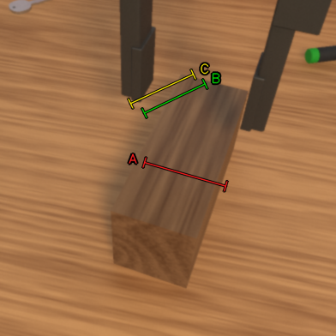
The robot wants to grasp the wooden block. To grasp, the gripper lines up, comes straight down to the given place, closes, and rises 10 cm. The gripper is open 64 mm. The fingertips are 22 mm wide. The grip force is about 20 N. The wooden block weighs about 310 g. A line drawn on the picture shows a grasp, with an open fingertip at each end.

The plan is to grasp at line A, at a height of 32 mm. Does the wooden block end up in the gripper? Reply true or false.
true
